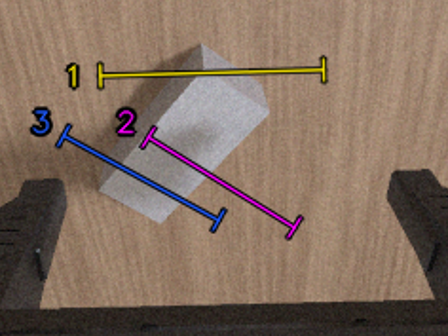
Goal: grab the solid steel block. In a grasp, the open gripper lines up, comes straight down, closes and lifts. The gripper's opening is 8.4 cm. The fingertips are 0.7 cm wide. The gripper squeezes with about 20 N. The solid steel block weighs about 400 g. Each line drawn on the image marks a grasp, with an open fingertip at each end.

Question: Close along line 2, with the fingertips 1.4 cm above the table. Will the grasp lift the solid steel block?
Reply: No.
